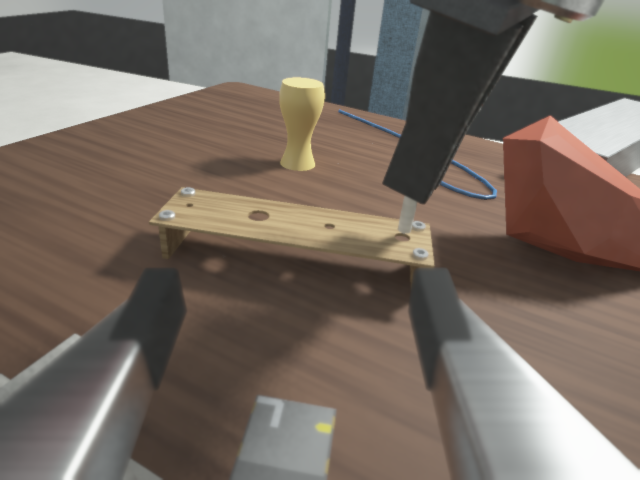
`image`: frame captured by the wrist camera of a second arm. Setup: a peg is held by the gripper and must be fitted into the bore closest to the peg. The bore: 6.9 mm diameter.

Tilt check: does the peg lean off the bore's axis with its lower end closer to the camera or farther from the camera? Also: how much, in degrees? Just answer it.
0°
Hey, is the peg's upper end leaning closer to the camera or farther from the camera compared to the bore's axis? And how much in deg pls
0°
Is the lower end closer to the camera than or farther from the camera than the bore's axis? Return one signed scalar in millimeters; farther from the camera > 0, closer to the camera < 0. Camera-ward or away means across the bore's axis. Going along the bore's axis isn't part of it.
1
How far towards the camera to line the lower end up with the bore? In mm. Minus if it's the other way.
1
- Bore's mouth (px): [402, 237]
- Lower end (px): [404, 230]
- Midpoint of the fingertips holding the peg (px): [412, 182]
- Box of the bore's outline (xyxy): [394, 232, 410, 241]
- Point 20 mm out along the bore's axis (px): [411, 195]
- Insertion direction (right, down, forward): [-0.09, 0.84, 0.54]
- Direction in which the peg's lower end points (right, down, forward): [-0.08, 0.84, 0.54]
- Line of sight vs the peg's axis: 60°
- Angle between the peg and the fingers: 11°
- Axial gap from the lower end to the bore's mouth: 3 mm
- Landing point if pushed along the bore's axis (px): [402, 236]
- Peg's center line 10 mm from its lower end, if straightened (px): [408, 209]
